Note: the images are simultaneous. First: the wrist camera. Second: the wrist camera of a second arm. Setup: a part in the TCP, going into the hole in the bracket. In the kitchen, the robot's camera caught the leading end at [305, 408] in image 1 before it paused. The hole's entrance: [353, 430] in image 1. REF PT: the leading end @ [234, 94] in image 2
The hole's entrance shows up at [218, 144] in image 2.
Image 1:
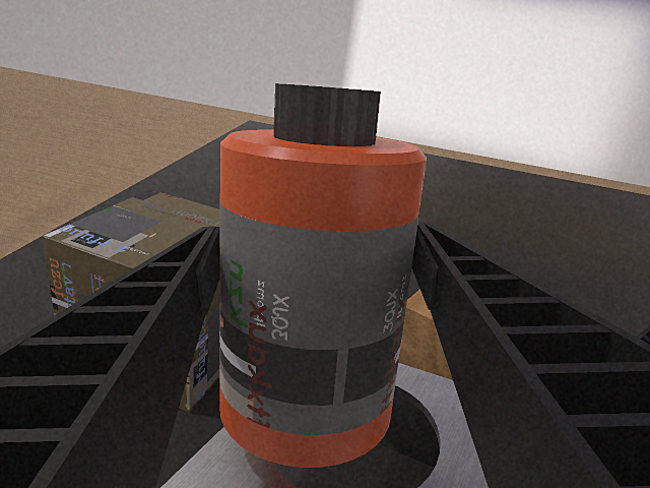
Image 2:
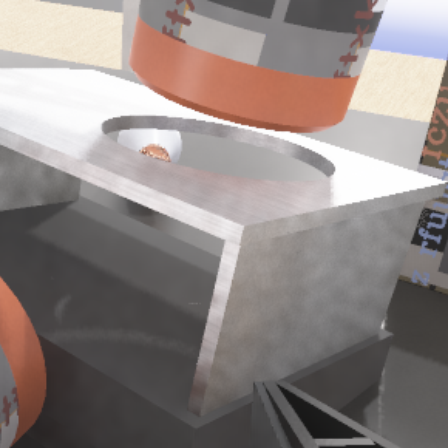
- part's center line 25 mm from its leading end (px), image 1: [311, 332]
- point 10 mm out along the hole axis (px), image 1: [354, 403]
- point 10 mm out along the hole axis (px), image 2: [228, 95]
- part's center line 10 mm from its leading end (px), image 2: [247, 47]
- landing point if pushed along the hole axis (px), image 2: [226, 133]
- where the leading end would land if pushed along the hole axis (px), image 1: [306, 430]
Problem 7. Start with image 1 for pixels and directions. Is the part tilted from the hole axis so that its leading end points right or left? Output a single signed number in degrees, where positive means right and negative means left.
-5
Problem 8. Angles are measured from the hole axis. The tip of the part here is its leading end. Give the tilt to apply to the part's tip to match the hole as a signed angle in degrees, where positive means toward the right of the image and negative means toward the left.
+5°
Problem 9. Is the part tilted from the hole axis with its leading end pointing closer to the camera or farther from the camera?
closer
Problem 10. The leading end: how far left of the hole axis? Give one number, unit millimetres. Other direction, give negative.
14.2
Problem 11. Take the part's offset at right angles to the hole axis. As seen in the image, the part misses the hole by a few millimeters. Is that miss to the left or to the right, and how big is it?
To the left, 14.2 mm
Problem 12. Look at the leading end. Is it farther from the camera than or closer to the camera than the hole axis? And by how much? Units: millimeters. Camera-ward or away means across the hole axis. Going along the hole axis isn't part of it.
0.0 mm
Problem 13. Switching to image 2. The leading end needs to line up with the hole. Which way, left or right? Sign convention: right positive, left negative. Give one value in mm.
-1.3
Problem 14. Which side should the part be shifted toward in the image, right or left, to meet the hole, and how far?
Left, 1.3 mm
